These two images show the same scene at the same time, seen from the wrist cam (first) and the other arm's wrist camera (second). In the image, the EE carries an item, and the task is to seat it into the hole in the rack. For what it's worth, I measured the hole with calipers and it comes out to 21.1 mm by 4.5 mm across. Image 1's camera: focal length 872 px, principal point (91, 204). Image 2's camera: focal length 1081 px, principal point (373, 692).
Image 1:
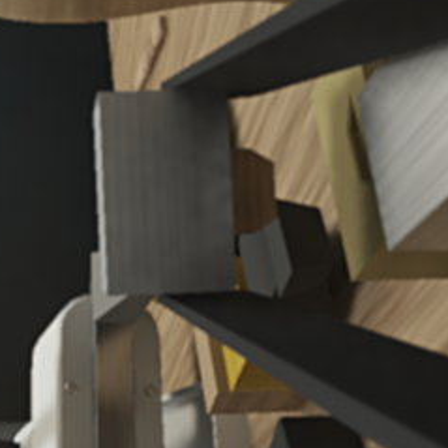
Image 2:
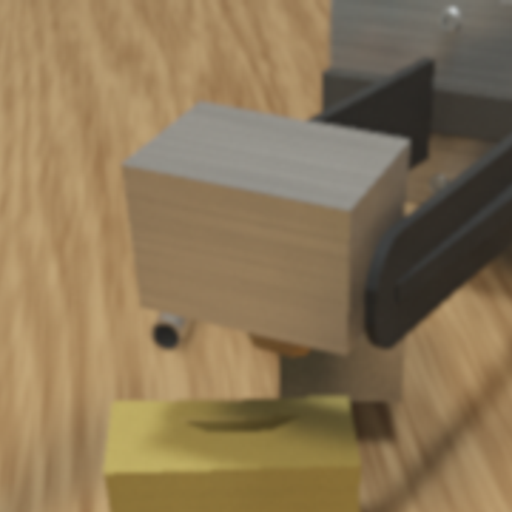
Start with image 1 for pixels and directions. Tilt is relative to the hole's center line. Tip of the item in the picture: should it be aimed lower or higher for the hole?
lower
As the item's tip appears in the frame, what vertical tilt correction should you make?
Tip tilted down
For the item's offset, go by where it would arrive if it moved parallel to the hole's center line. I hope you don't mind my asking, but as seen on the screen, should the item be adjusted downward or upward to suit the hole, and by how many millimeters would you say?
Upward, 8 mm
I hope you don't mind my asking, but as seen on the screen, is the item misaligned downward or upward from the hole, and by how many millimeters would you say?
Downward, 8 mm
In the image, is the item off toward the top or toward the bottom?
Bottom
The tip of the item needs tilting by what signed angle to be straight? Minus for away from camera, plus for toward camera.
-4°
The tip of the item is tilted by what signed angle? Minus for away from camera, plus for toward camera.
+4°
